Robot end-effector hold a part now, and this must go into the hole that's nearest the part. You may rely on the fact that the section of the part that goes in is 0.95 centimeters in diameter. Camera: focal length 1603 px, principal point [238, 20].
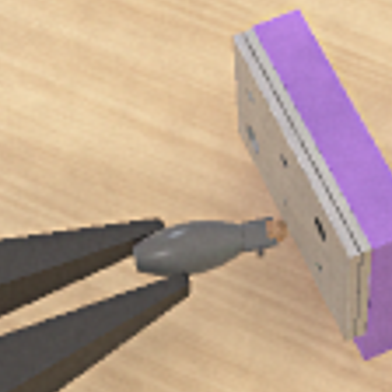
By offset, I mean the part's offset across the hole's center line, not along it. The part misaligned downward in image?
No

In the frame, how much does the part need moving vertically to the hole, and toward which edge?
5.2 mm, toward the bottom edge

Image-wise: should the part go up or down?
Down

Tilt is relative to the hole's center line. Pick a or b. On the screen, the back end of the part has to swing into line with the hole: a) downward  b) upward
a

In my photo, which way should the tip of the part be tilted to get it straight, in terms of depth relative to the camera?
Away from the camera

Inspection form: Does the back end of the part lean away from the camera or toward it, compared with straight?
The back end leans 14° away from the camera.
